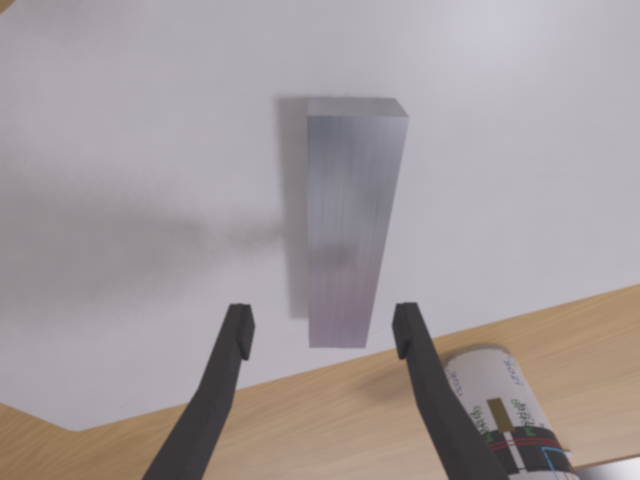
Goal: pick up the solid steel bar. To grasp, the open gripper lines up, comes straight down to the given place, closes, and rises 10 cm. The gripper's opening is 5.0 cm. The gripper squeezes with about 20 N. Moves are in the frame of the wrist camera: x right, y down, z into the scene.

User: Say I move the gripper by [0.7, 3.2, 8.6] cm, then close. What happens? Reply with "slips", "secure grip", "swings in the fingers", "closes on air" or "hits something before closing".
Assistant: swings in the fingers
